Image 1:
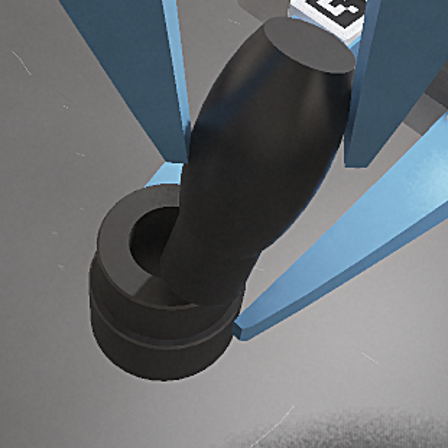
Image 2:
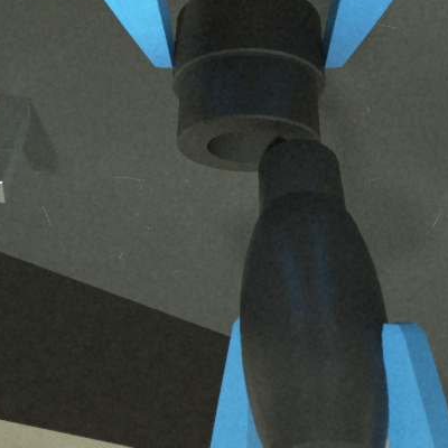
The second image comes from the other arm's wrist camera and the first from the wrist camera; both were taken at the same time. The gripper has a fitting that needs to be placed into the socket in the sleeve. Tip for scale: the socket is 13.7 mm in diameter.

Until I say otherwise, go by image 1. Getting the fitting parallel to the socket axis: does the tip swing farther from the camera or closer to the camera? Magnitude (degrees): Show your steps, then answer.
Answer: Tip at (200, 274)
30 mm back along its center line: (273, 121)
If it were straight, that would be at (220, 152)
The difference has a component of 46.6 px farther from the camera
At about 5.9 px/mm, that's 46.6 / 5.9 = 7.9 mm
Its rear end leans asin(7.9 / 30) = 15° that way, so its tip points closer to the camera
Answer: Farther, 15°
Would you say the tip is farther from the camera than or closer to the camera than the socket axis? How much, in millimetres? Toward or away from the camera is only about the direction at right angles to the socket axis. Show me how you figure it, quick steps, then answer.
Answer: Image 1: tip at (200, 274), socket at (172, 241)
Image 2: tip at (298, 165), socket at (248, 147)
Let g be the gap along the axis, d the offset away from image 1's camera, and s the offset to the right in image 1
s ≈ 5.1 mm
In image 1 it looks -4.7 mm out along the axis: 0.53 g + 0.84 d - 0.03 s = -4.7
In image 2 it looks 2.9 mm out along the axis: 0.93 g - 0.29 d - 0.24 s = 2.9
Solving: g = 2.3 mm, d = -6.9 mm
Answer: Closer, 6.9 mm
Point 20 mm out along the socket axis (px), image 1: (179, 165)
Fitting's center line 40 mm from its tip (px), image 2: (323, 437)
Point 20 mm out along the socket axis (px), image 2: (248, 274)
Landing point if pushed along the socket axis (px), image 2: (297, 152)
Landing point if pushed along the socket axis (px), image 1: (199, 282)
